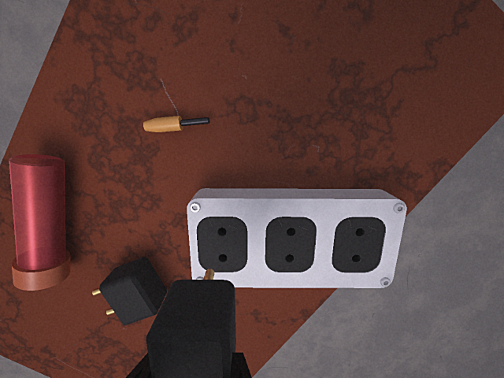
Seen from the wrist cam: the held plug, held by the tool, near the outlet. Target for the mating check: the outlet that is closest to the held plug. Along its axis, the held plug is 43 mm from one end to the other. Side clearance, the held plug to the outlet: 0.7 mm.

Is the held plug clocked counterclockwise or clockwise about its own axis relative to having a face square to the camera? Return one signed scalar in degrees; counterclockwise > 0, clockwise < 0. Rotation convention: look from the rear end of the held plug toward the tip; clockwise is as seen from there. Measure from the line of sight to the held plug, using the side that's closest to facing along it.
+14

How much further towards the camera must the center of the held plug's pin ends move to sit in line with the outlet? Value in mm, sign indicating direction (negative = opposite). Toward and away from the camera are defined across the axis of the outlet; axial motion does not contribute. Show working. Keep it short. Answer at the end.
Tip at [211, 289], outlet at [222, 245]
Gap along the axis ≈ 41.1 mm
Pushed straight in, it lands at [221, 246]
Its miss has a component of 1.1 px farther from the camera
Scale that way ≈ 1.38 px/mm
Offset = 1.1 / 1.38 = 0.8 mm
Answer: +0.8
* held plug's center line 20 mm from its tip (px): [203, 322]
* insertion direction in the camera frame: [0.00, -0.28, 0.96]
